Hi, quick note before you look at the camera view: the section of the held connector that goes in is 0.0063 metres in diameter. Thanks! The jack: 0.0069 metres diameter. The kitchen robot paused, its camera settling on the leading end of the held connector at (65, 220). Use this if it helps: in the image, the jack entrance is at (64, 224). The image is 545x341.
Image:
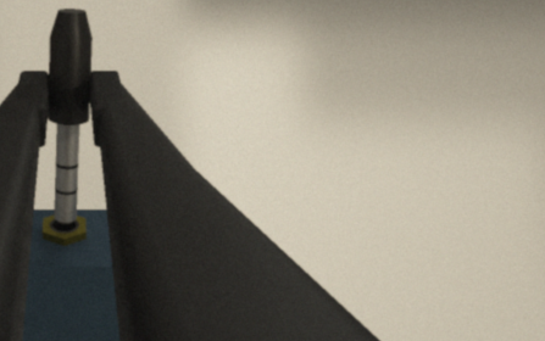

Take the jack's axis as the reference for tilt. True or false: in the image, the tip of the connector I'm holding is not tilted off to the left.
False

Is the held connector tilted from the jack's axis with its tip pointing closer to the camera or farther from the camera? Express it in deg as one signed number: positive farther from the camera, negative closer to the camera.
-5

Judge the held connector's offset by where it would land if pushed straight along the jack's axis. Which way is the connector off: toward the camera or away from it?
Toward the camera, 3 mm.

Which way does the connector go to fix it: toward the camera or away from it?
Away from the camera, 3 mm.
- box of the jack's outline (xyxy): [52, 218, 76, 231]
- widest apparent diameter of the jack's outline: 24 px
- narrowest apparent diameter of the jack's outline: 13 px
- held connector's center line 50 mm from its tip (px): (70, 46)
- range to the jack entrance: 19.3 cm
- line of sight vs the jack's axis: 58°
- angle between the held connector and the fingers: 94°
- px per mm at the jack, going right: 3.5

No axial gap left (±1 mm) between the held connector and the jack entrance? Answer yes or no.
no
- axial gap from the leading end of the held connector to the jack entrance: 3 mm
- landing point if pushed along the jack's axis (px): (65, 230)
